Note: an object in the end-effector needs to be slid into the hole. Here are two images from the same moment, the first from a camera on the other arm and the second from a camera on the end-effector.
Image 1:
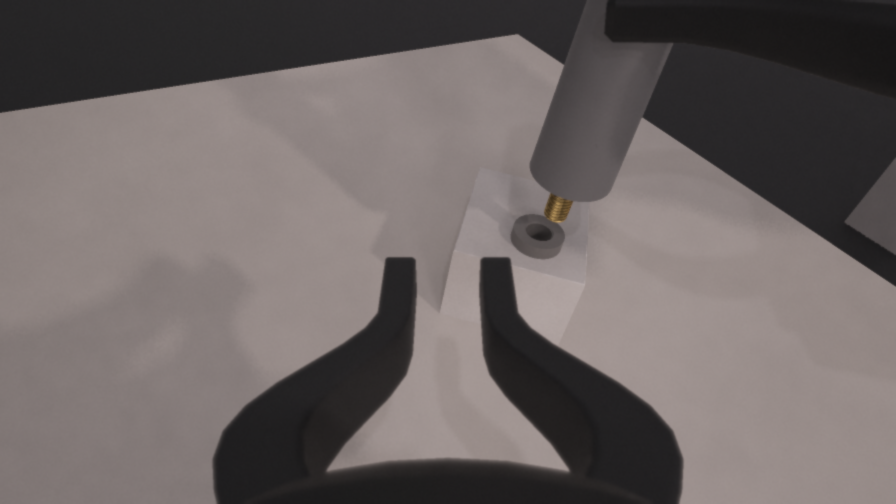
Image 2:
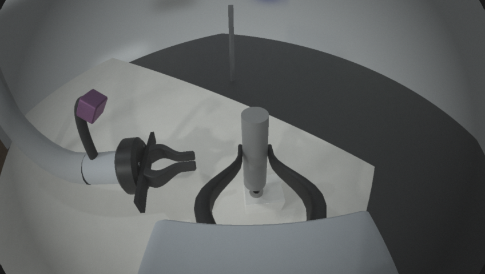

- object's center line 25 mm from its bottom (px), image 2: (254, 178)
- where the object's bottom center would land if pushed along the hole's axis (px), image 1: (546, 238)
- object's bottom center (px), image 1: (555, 214)
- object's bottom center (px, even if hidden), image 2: (254, 188)
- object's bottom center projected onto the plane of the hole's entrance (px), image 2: (254, 192)
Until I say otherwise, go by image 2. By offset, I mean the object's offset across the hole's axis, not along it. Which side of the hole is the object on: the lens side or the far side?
the lens side
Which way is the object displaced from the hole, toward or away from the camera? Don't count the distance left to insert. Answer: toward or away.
toward
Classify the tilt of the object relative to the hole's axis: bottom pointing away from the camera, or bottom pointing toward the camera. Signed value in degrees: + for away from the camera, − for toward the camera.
1
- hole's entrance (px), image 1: (539, 231)
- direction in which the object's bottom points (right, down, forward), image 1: [-0.15, 0.68, 0.71]
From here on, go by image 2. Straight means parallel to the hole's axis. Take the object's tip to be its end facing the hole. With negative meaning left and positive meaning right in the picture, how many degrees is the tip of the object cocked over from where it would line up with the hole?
3°
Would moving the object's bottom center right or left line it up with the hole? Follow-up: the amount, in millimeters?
right, 2.4 mm
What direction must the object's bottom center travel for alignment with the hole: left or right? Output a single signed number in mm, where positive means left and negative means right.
-2.4
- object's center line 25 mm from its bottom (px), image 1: (578, 153)
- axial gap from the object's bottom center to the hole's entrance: 10.6 mm
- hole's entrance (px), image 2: (256, 190)
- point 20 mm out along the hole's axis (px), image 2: (257, 182)
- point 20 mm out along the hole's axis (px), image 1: (555, 184)
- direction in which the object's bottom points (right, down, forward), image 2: [0.05, 0.72, 0.69]
